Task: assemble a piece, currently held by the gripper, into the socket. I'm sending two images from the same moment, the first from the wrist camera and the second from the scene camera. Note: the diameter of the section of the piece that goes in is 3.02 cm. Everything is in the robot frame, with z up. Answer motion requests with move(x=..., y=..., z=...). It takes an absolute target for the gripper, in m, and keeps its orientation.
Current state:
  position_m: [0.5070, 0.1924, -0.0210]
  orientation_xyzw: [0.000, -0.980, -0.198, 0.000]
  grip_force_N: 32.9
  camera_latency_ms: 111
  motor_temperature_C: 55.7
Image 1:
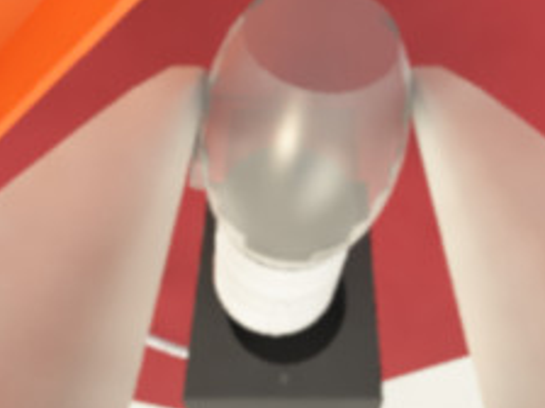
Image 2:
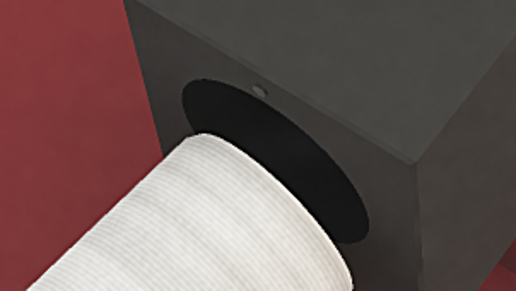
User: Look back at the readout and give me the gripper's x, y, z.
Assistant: [0.5070, 0.1924, -0.0210]
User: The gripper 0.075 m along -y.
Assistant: move(x=0.5070, y=0.1174, z=-0.0210)
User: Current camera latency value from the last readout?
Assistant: 111 ms
